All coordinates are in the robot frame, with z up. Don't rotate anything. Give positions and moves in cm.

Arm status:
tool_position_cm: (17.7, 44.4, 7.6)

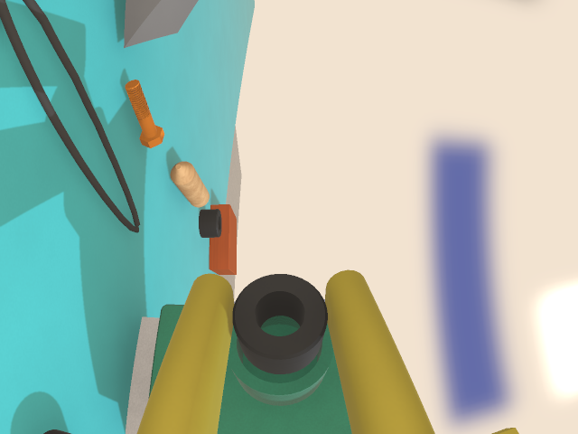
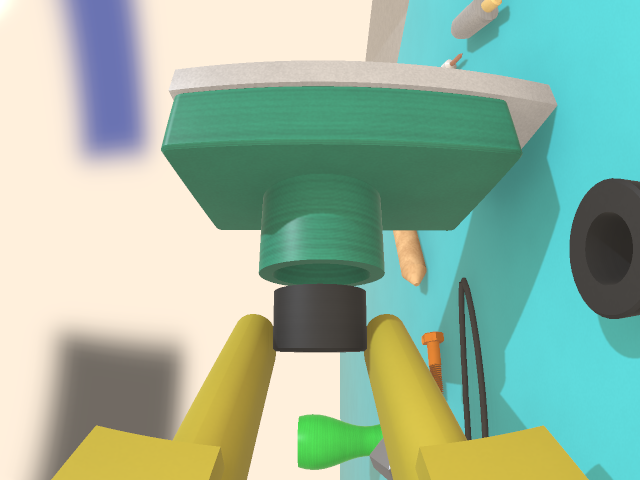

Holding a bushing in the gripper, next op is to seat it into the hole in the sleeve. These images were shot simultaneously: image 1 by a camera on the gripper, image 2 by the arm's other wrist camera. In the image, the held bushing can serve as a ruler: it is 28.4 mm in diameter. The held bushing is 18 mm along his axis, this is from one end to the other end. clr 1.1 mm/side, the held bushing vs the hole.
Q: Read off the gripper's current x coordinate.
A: 17.7 cm
